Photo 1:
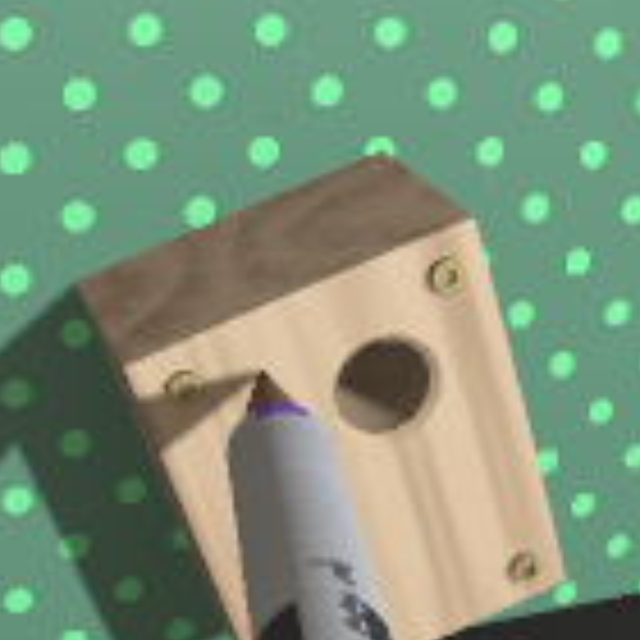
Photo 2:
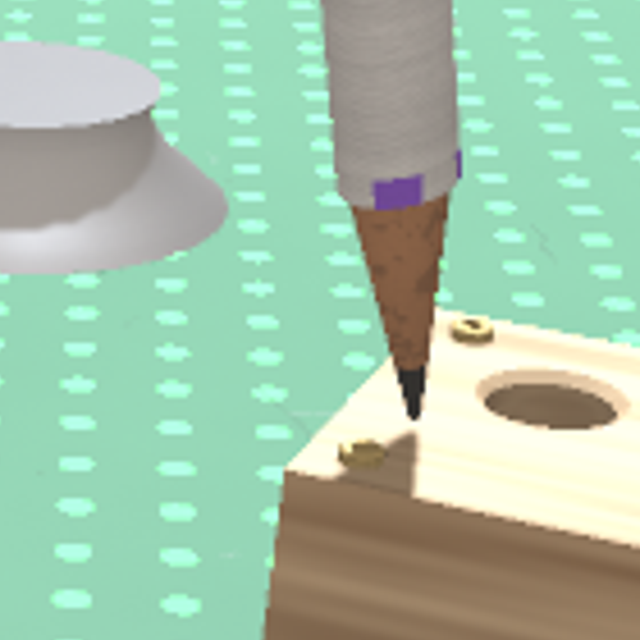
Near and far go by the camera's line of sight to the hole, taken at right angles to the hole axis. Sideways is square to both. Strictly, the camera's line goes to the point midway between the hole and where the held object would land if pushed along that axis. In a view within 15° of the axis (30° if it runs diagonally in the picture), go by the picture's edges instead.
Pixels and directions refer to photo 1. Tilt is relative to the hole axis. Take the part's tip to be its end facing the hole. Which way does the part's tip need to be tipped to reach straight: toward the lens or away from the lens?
Toward the lens, by 12°.
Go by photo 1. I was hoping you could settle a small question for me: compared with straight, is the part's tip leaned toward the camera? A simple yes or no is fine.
No
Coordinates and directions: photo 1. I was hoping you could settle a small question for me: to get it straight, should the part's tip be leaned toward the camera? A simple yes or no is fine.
Yes
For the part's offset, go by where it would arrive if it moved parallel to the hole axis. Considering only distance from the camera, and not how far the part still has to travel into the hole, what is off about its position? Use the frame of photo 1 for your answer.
It is too close to the camera
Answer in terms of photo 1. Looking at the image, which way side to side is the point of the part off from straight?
Right
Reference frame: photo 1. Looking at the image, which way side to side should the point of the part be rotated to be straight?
Left
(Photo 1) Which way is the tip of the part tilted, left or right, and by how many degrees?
Right, 7 degrees
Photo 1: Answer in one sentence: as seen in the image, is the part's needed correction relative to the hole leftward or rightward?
Its needed correction is rightward.
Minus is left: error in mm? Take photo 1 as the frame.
-10 mm
